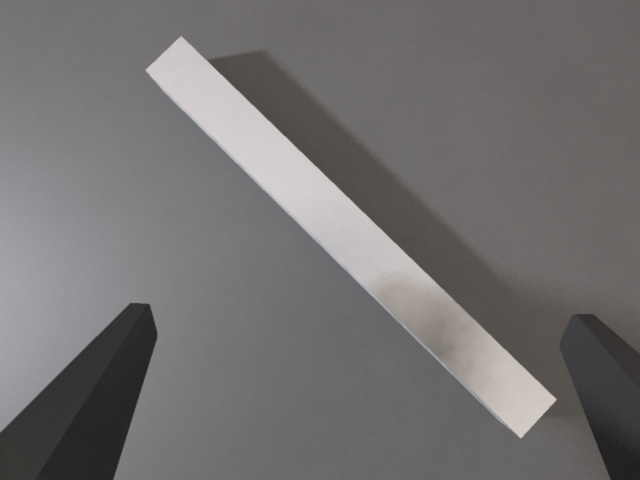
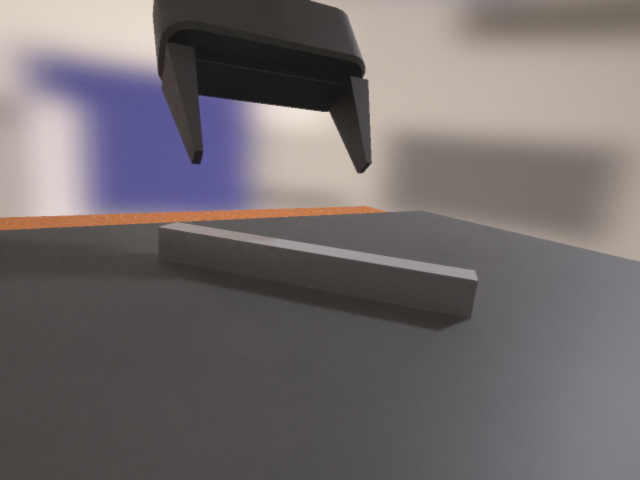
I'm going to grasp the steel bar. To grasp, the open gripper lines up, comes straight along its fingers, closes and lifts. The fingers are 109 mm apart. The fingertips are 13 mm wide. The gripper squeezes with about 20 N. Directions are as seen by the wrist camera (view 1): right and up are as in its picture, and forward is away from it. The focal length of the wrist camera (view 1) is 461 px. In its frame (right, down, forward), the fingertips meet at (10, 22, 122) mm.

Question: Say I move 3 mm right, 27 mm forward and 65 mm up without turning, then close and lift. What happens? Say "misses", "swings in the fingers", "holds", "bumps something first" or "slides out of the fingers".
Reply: misses

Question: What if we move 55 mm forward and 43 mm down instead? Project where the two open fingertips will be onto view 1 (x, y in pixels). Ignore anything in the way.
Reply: (206, 405) and (490, 413)

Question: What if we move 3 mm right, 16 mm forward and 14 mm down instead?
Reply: (184, 356) and (548, 366)
